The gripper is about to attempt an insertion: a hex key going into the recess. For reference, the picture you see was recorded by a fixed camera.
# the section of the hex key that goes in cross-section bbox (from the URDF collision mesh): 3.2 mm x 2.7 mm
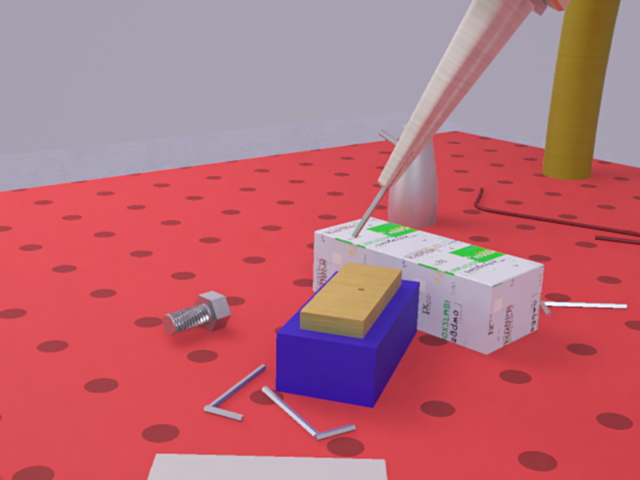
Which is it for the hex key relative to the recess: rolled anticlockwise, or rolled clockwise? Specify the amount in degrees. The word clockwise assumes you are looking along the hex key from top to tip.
Unclear from this view: probably between 61° clockwise and 12° anticlockwise. I'd look again from closer, or from another side.

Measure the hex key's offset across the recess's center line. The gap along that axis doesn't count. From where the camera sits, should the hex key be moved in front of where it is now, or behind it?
in front

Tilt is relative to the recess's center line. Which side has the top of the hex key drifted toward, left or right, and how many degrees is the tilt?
Right, 30°

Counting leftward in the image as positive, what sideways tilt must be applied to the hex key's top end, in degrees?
30°

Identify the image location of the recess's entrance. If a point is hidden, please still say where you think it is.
(361, 289)

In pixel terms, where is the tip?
(353, 236)

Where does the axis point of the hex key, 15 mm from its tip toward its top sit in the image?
(369, 212)

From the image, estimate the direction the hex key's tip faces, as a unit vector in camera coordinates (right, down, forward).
[-0.52, 0.81, 0.27]

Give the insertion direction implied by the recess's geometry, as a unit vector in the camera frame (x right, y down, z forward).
[-0.03, 0.96, 0.29]

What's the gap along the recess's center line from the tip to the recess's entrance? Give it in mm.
26.6 mm

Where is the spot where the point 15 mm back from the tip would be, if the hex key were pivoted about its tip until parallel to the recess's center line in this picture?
(354, 207)

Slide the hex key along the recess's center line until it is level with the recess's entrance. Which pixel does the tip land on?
(351, 286)
